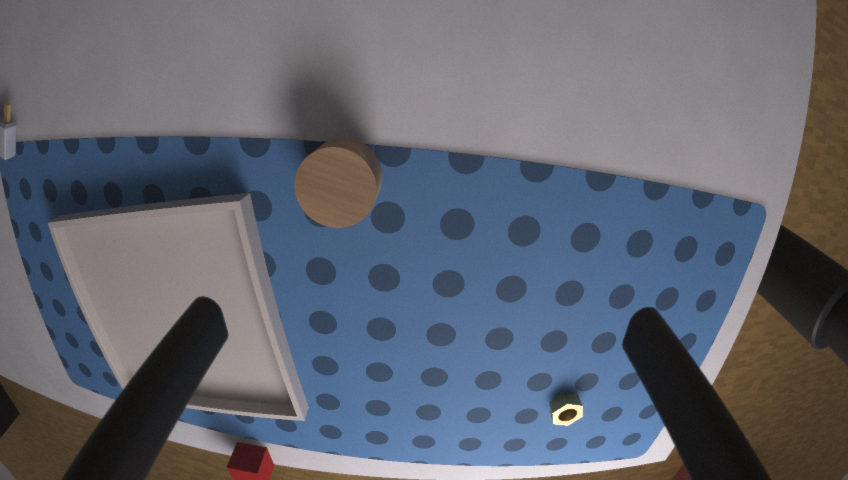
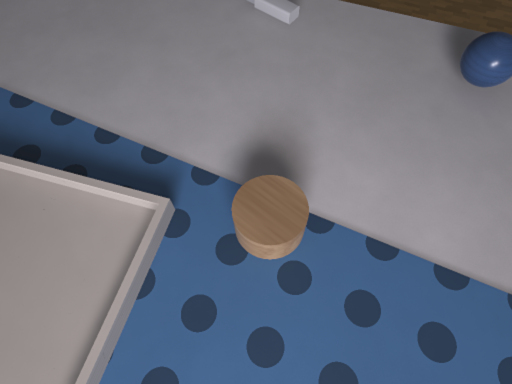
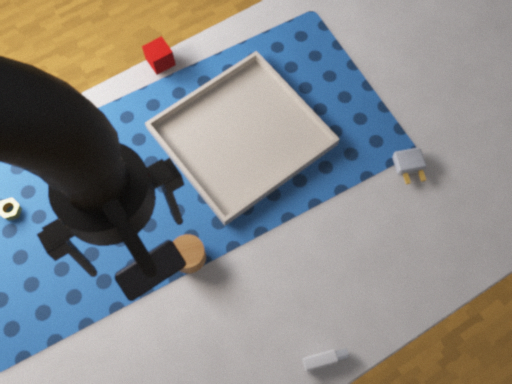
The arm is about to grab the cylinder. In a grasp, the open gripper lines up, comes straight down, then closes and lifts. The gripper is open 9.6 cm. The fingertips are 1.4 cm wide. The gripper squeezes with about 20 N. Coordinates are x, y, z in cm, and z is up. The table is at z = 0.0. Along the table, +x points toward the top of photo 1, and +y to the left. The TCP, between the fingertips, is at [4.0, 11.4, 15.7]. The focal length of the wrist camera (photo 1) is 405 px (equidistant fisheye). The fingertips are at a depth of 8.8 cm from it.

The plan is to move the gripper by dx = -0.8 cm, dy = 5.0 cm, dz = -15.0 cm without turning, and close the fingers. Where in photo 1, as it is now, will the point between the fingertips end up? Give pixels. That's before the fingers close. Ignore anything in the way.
[342, 178]

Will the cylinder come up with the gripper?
Yes.
